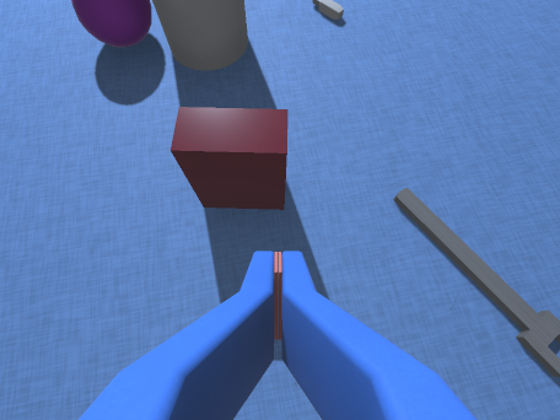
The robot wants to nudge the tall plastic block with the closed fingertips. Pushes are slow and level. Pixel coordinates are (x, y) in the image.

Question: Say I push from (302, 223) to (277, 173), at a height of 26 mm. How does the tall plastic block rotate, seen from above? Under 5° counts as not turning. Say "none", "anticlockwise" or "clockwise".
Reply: anticlockwise
